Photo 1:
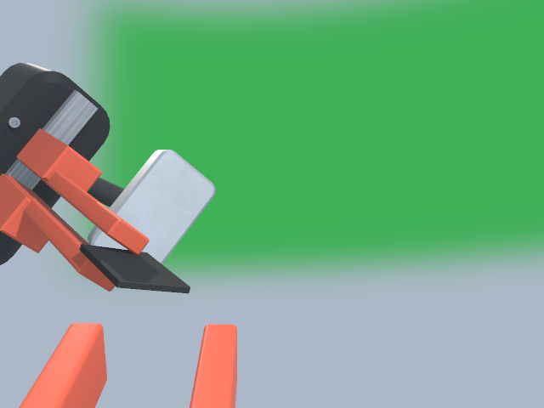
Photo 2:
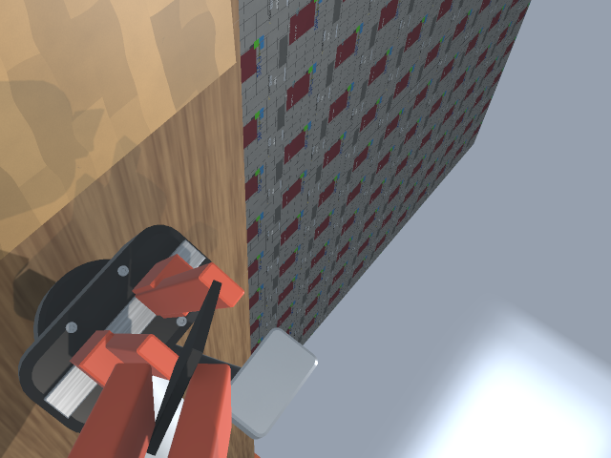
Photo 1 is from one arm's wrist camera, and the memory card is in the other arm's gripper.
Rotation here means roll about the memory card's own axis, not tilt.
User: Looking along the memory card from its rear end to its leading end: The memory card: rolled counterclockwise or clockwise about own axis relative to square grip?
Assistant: clockwise
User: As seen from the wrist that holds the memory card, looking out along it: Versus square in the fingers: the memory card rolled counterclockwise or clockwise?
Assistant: clockwise
